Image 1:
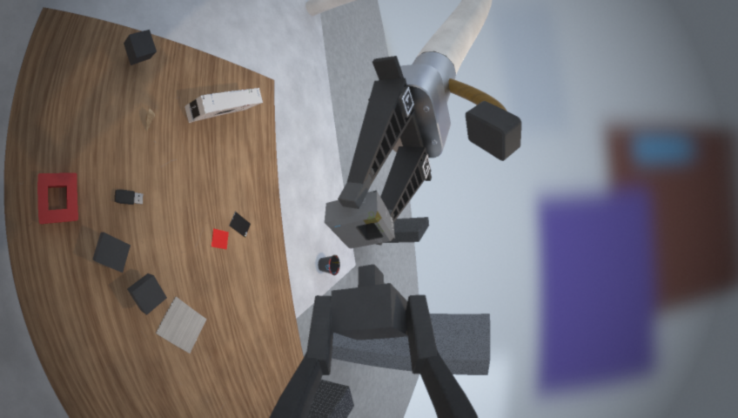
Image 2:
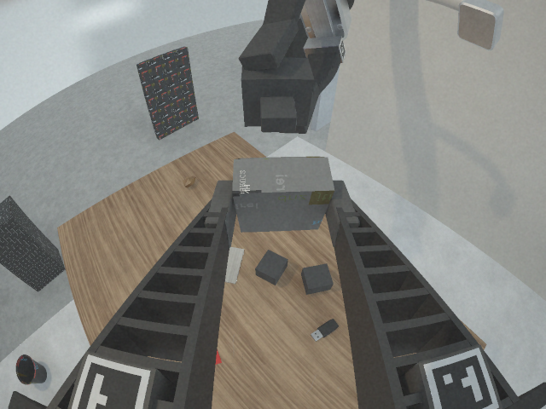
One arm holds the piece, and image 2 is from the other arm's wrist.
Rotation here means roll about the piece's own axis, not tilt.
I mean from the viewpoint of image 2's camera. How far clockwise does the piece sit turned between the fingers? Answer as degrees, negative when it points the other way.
22

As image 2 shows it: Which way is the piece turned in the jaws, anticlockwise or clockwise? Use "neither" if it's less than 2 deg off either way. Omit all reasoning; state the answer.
clockwise

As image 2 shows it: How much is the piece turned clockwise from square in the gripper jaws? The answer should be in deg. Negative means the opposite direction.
22

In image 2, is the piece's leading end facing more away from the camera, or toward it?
toward

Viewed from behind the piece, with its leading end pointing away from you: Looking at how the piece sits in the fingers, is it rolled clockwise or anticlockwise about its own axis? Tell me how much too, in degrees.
anticlockwise, 22 deg
